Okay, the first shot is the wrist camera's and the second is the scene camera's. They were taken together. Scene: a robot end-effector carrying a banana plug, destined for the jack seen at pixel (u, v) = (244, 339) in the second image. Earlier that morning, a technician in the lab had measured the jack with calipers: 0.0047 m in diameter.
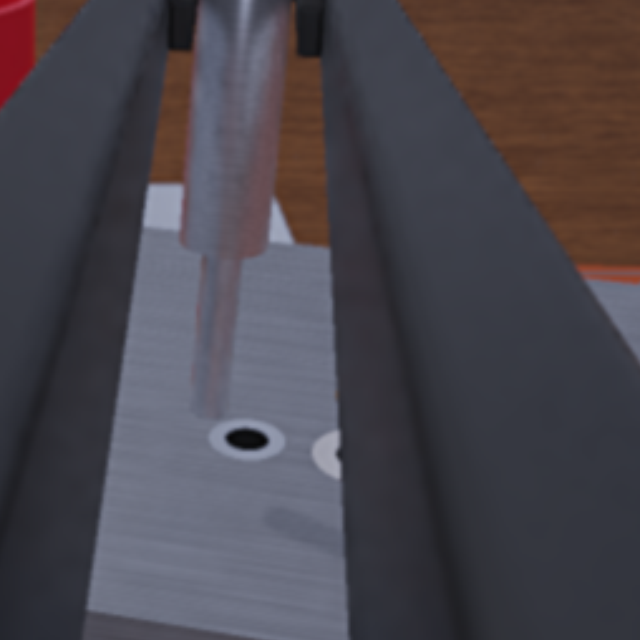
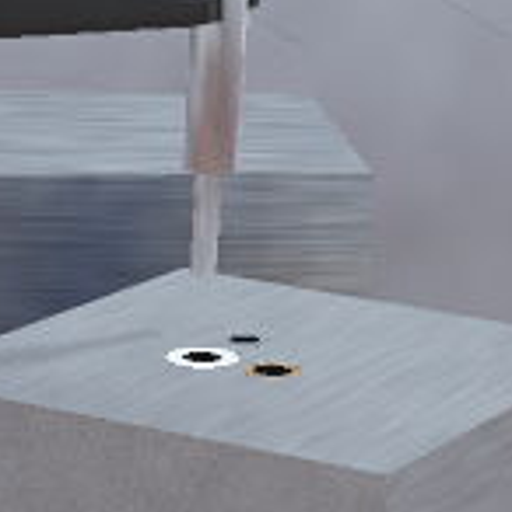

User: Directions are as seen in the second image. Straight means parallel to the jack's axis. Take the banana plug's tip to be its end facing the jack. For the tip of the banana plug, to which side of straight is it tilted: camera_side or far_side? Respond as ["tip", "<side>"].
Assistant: ["tip", "far_side"]
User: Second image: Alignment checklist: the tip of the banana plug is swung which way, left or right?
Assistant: left
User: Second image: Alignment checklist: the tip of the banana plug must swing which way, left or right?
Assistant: right
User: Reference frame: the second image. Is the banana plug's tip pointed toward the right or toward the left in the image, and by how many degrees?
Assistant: Toward the left, 2.7°
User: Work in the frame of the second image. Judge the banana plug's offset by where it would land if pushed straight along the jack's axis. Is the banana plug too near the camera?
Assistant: No
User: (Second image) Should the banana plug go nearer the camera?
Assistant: Yes
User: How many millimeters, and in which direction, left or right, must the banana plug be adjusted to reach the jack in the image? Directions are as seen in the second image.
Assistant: 7 mm, right
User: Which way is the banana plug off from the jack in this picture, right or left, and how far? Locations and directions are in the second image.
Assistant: Left, 7 mm
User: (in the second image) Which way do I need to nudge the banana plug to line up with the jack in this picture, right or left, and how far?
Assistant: Right, 7 mm
